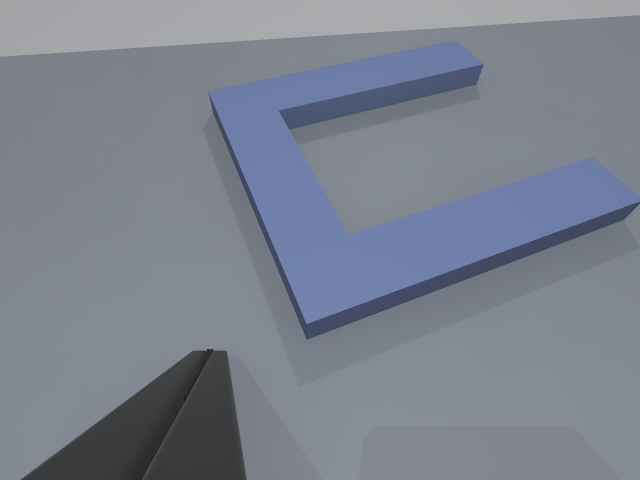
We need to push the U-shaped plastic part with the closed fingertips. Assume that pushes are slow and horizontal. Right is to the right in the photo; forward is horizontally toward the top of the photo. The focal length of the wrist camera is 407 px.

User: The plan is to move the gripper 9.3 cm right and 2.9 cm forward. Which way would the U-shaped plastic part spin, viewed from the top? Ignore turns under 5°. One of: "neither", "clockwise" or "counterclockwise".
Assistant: counterclockwise

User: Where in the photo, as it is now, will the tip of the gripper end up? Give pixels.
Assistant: [474, 284]

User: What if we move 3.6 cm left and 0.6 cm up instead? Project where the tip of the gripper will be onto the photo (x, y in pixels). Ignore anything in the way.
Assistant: [90, 350]

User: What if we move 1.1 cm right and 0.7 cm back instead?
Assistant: [242, 382]

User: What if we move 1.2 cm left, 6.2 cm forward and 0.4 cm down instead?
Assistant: [208, 218]
